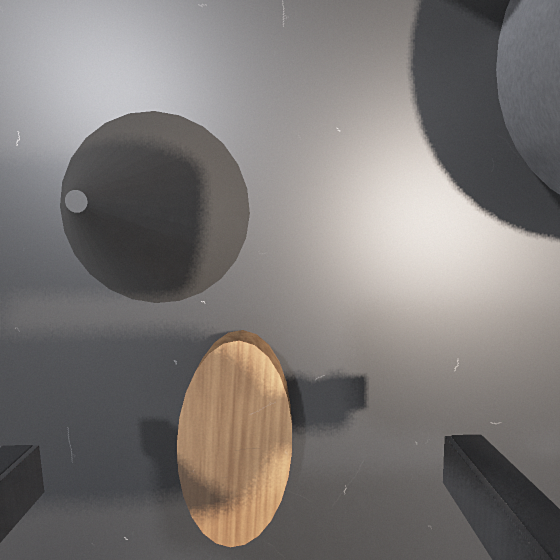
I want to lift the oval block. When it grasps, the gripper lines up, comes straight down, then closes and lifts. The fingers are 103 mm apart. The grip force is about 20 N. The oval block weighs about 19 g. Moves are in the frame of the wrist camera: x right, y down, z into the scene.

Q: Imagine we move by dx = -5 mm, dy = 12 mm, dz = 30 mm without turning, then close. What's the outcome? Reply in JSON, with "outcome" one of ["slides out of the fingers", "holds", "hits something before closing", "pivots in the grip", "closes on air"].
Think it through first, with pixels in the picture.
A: Open fingertips: [81, 461] and [389, 454]
Their height above the table: 19 mm
Way in: clear.
Between the pads: nothing. They close 5 mm short of it.
Answer: {"outcome": "closes on air"}
